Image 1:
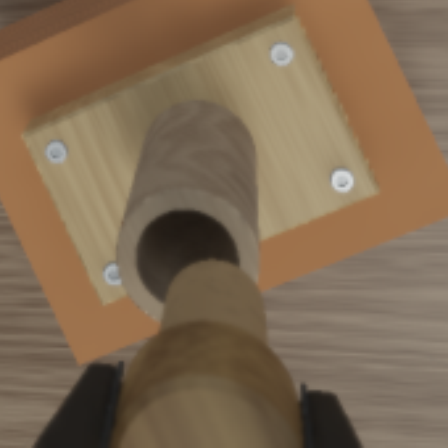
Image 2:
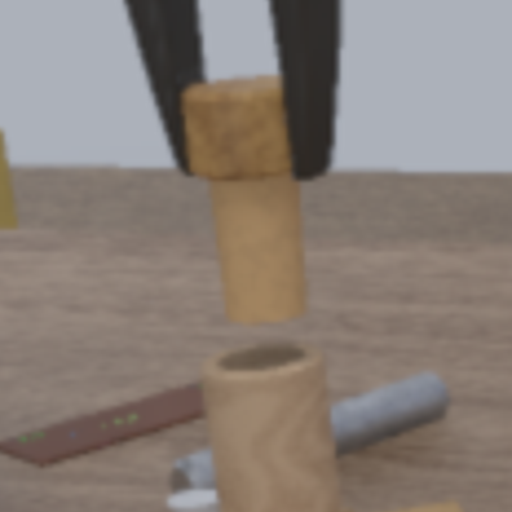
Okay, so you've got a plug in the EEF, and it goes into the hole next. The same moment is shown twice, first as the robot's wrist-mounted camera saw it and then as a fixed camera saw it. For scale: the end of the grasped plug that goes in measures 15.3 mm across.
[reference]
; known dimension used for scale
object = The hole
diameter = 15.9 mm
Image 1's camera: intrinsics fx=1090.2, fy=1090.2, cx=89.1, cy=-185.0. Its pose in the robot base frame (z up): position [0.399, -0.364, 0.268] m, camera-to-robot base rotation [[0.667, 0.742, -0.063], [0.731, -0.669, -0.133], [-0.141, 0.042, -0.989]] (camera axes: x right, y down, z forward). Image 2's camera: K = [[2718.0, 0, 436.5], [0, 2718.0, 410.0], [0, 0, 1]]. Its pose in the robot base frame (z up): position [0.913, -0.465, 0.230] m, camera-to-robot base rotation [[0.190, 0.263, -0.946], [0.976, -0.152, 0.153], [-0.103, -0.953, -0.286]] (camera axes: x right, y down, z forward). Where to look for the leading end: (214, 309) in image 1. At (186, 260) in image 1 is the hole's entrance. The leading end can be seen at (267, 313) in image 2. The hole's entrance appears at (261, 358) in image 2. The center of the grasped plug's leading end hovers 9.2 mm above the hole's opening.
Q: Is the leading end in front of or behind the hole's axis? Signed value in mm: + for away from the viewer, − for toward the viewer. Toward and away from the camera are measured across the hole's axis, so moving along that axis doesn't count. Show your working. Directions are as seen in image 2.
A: Image 2: leading end at (267, 313), hole at (261, 358)
Image 1: leading end at (214, 309), hole at (186, 260)
Let g be the gap along the axis, d the offset away from image 2's camera, and s the offset to the right in image 2
s ≈ 2.0 mm
In image 2 it looks 7.6 mm out along the axis: 0.97 g + 0.26 d = 7.6
In image 1 it looks 5.9 mm out along the axis: 0.42 g - 0.66 d - 0.62 s = 5.9
Solving: g = 9.2 mm, d = -5.0 mm
Answer: -5.0
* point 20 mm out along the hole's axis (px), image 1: (179, 326)
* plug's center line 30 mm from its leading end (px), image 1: (208, 425)
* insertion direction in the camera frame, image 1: [0.14, -0.04, 0.99]
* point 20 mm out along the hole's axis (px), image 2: (247, 249)
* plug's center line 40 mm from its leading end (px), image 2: (244, 86)
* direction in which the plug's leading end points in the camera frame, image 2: [0.08, 0.96, 0.25]
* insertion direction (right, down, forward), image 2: [0.10, 0.95, 0.29]
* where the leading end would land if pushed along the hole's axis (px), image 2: (273, 364)
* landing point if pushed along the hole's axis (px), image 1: (216, 279)
